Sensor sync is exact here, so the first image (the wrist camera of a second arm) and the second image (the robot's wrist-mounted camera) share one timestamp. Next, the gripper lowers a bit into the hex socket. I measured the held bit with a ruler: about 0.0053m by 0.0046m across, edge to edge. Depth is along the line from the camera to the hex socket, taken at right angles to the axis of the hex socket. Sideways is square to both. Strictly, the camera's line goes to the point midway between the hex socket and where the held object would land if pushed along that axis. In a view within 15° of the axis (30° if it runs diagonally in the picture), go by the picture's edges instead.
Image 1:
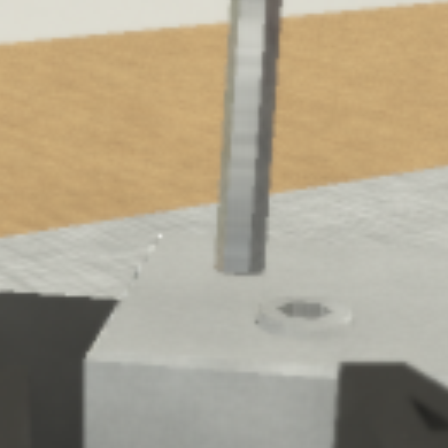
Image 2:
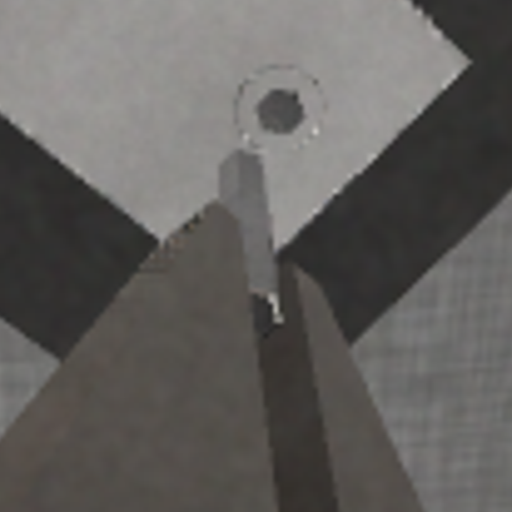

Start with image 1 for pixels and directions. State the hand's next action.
Tilt the bit's tail end 12 deg nearer to the camera, pivoting on its tip. Roll it 3 deg anticlockwise, as seen from its tail end. Shift the bit 7 mm to the right. Then slide it straight in.
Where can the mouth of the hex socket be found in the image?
[304, 310]
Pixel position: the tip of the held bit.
[239, 273]
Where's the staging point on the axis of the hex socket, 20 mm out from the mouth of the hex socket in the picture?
[316, 118]
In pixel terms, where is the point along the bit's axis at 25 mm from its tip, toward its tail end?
[254, 26]
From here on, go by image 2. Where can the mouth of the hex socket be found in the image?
[280, 112]
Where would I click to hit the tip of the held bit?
[242, 170]
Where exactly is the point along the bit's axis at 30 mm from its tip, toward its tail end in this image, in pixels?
[247, 267]
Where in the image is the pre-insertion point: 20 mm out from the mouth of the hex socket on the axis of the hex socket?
[320, 189]
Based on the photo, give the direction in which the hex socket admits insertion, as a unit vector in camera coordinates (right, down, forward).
[-0.16, -0.37, 0.92]
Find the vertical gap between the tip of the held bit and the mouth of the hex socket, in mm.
4 mm
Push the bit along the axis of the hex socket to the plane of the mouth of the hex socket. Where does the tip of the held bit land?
[237, 157]
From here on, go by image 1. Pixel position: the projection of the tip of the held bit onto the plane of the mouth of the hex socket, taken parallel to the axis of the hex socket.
[237, 305]
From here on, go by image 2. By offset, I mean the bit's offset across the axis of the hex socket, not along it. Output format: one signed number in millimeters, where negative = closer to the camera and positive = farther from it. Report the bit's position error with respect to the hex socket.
3
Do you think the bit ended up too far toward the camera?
No
